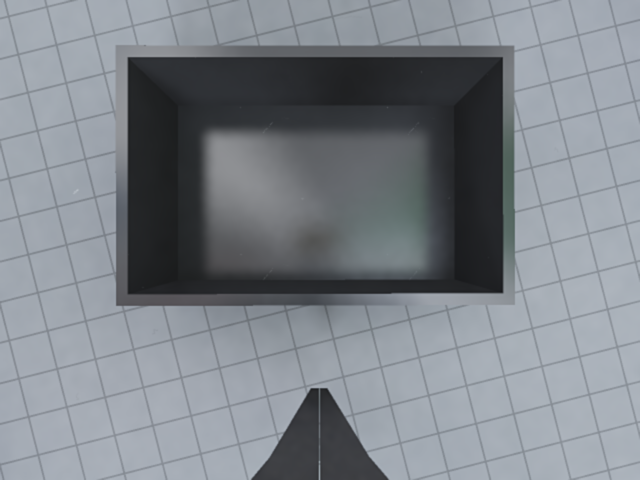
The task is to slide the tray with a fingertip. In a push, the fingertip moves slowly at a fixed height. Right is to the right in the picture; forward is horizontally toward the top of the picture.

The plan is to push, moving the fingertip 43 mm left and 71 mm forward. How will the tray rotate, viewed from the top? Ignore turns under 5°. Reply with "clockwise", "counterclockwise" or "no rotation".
clockwise

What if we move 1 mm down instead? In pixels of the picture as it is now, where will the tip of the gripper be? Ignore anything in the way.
[319, 396]
